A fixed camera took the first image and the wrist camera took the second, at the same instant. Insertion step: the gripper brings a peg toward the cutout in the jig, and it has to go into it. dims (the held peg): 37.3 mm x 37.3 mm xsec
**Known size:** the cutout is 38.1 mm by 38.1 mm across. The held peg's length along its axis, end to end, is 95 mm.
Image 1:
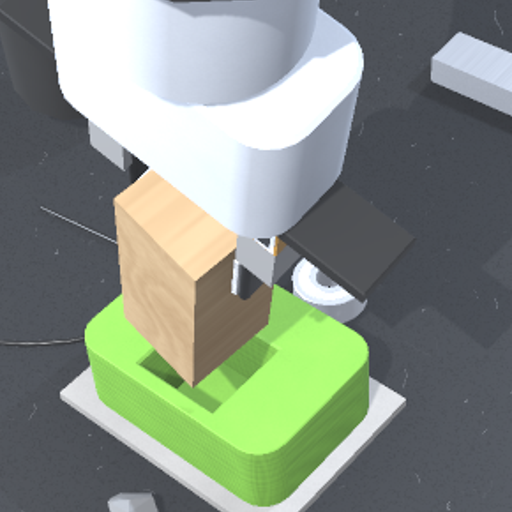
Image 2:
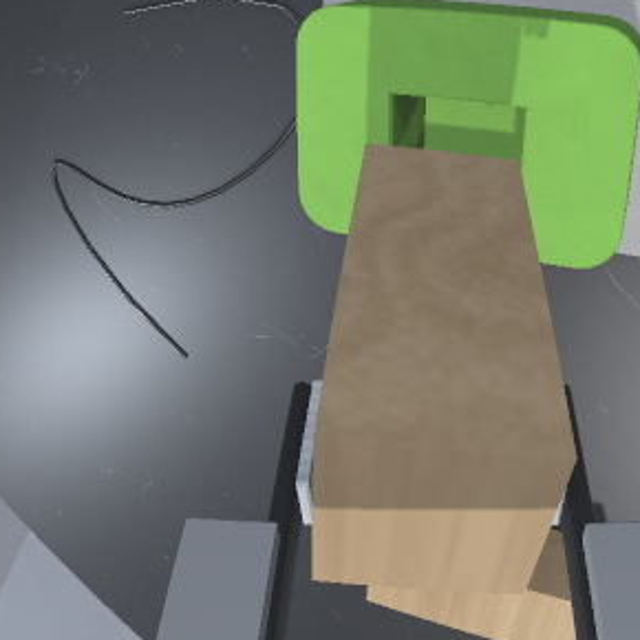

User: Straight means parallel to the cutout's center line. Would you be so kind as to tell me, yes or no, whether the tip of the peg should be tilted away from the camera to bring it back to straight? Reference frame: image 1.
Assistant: No
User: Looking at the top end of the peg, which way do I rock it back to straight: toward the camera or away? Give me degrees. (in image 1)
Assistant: Away from the camera, 19°
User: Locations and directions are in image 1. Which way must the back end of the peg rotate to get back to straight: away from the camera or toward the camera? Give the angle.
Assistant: Away from the camera, 19°
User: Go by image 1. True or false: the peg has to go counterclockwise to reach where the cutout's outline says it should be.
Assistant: True.
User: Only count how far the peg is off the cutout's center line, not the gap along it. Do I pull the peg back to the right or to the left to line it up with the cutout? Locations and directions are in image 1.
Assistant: right
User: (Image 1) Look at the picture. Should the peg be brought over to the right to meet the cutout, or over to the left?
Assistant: right
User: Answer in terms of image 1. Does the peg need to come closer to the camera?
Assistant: No.
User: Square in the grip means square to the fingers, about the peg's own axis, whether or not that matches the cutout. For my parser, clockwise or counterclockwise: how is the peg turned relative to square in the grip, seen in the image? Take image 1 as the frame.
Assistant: clockwise
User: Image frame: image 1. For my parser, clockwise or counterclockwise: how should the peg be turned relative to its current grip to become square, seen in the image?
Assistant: counterclockwise
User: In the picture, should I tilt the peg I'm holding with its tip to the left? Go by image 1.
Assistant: No
